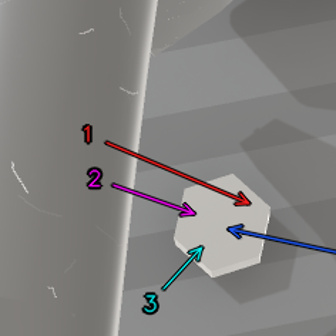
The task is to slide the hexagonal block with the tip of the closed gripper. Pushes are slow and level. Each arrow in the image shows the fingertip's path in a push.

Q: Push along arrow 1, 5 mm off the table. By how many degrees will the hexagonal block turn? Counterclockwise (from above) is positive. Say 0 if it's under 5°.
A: -35
